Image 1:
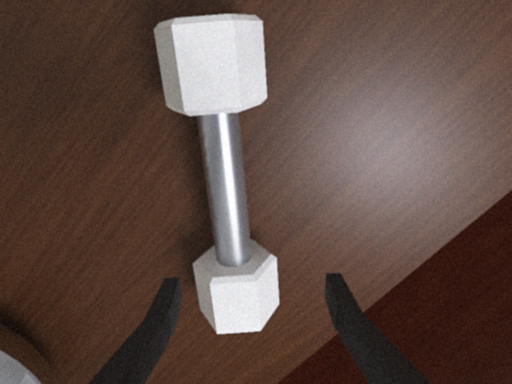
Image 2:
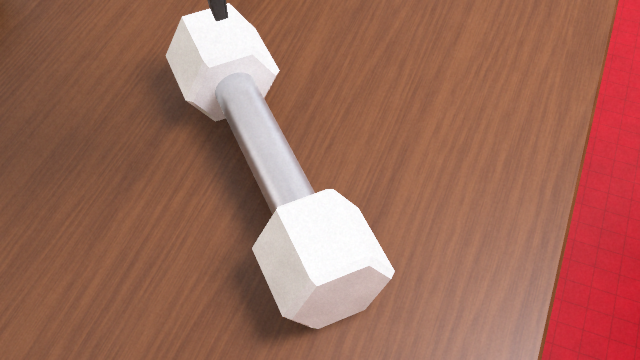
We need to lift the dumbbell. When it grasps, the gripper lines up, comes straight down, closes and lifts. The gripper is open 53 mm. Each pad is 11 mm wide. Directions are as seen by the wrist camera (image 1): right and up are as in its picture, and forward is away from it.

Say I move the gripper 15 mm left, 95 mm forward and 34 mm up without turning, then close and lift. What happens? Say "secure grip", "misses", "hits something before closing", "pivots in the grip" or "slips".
secure grip

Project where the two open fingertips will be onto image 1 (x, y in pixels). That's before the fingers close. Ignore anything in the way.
[188, 194] and [272, 192]
